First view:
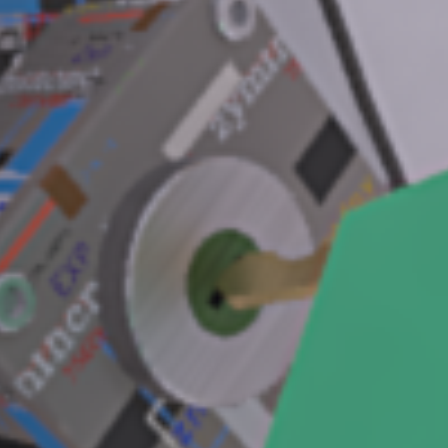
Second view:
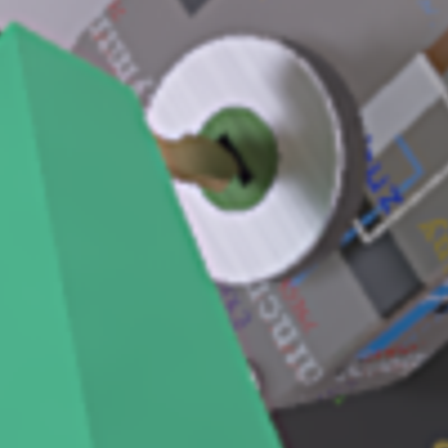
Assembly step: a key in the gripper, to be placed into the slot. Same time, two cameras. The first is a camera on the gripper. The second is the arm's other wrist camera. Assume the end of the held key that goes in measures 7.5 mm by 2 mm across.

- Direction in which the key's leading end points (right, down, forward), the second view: [0.76, 0.22, 0.61]

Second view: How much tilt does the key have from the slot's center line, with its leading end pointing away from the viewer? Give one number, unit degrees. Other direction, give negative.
-8

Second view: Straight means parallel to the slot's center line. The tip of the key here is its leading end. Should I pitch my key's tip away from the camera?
Yes.
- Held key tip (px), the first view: [222, 283]
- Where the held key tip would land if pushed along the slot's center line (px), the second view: [233, 168]
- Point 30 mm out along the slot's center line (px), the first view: [408, 297]
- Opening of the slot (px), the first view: [227, 283]

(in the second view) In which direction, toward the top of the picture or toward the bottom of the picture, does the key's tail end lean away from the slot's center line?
Up
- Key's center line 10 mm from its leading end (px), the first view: [287, 273]
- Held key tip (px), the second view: [231, 168]
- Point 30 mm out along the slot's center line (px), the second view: [74, 157]
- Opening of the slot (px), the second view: [234, 159]
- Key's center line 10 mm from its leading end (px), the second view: [174, 153]
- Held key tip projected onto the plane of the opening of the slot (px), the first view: [220, 283]
